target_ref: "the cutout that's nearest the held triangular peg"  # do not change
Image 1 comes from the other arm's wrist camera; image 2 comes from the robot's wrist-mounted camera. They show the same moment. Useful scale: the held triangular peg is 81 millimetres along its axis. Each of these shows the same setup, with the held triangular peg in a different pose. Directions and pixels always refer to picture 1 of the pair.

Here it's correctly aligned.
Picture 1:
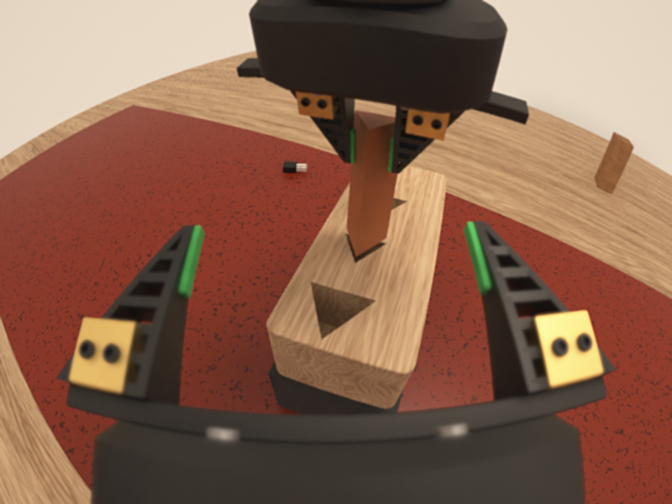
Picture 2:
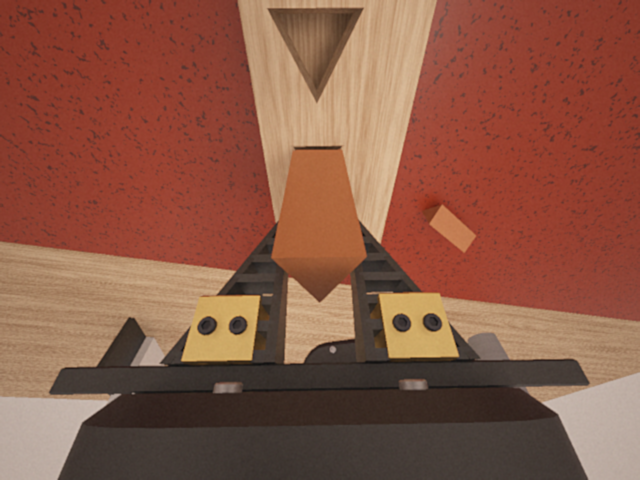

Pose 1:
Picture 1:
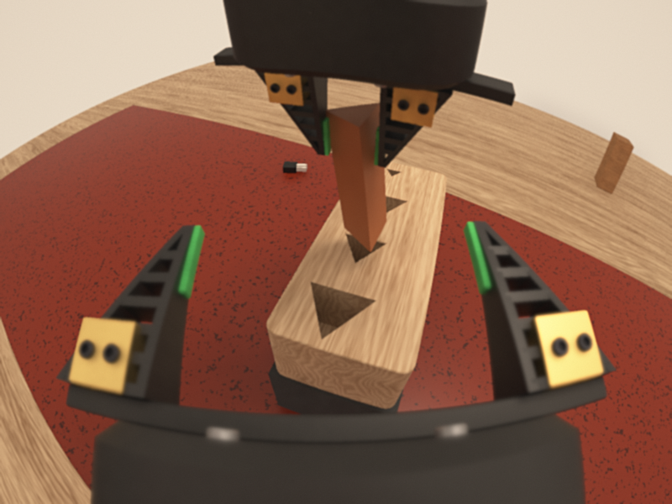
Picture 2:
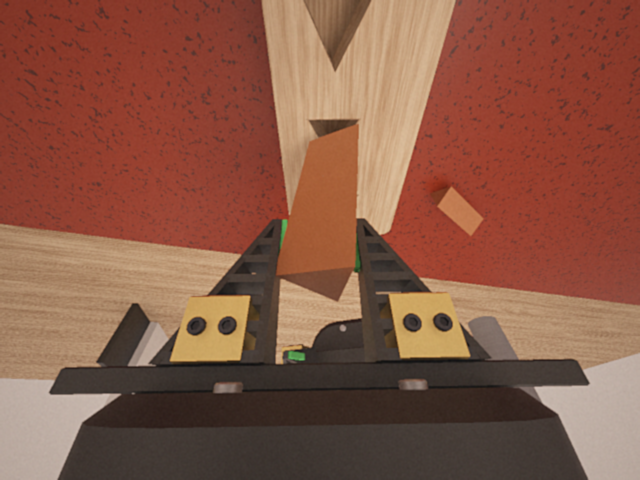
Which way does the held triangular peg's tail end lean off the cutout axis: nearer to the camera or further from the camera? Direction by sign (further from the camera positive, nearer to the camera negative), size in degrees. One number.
-6.5
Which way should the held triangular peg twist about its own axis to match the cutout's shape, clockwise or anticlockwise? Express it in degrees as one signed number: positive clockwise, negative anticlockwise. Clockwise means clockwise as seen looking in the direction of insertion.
22.8
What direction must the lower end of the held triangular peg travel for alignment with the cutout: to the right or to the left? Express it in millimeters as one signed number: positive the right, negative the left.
-2.0
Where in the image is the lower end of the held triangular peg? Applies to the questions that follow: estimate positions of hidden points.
x=367, y=233
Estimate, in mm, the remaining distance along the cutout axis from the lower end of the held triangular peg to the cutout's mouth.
12.1 mm
